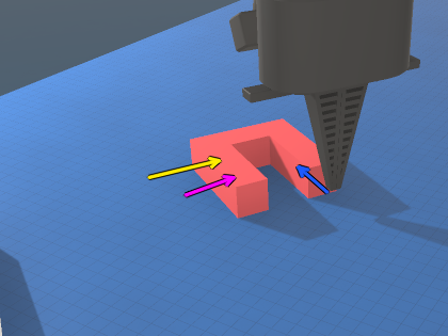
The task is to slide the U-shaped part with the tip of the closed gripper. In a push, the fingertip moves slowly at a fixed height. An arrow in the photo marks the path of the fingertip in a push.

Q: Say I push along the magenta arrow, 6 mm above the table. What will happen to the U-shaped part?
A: It slides along with almost no turn.
